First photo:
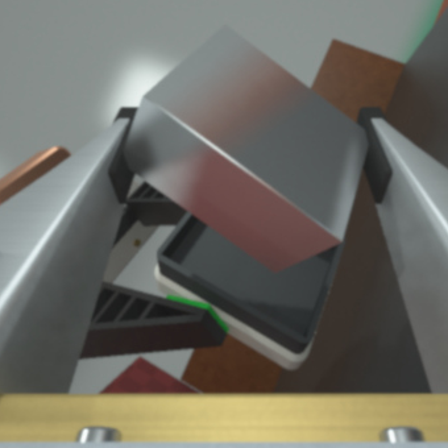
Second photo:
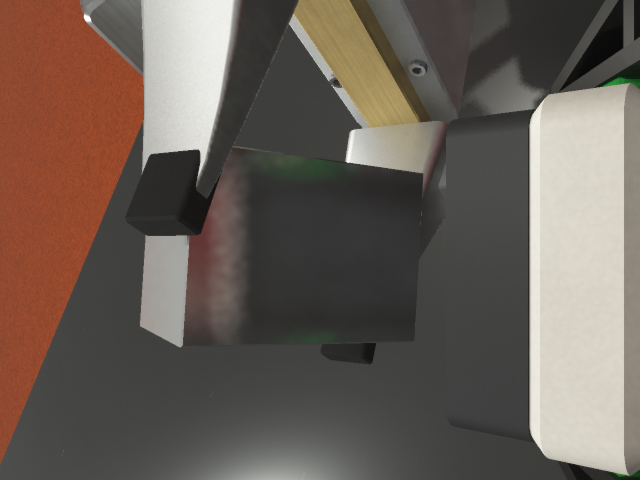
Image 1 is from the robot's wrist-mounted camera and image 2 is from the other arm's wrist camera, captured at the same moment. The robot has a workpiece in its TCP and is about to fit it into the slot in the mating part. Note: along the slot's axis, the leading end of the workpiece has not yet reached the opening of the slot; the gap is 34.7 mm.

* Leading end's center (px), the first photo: (228, 172)
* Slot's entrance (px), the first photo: (255, 245)
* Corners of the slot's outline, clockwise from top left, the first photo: (218, 179), (341, 237), (306, 338), (160, 254)
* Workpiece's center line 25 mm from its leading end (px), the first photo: (268, 126)
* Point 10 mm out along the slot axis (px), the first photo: (258, 230)
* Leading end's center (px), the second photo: (315, 251)
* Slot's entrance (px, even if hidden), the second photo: (522, 266)
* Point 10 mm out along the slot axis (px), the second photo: (466, 265)
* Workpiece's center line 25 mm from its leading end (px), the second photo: (261, 248)
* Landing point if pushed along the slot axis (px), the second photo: (493, 253)
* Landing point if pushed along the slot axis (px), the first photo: (221, 234)
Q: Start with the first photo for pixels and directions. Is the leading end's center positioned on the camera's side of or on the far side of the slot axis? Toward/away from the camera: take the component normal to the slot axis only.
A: Far side
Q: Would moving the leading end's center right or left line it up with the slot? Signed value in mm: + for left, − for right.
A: -12.4
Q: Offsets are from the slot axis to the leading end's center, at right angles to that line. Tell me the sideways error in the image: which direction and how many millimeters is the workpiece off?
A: Left, 12.4 mm
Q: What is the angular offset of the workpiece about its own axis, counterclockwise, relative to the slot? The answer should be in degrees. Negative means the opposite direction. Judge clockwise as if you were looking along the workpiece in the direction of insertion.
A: +3
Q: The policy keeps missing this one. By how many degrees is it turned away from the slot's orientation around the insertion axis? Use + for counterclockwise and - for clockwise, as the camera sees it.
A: 3°
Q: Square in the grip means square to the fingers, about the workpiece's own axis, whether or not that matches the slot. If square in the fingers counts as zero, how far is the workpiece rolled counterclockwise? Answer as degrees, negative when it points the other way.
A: -27
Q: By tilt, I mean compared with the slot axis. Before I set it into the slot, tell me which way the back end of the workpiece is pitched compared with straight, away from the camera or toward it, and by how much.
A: Toward the camera by 9°
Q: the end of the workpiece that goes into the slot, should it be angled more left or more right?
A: right
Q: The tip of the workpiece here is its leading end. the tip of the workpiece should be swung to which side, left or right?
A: right
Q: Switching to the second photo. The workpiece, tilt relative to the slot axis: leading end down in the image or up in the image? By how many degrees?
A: Down, 1 degree
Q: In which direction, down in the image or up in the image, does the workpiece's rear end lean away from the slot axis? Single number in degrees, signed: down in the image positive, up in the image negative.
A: -1
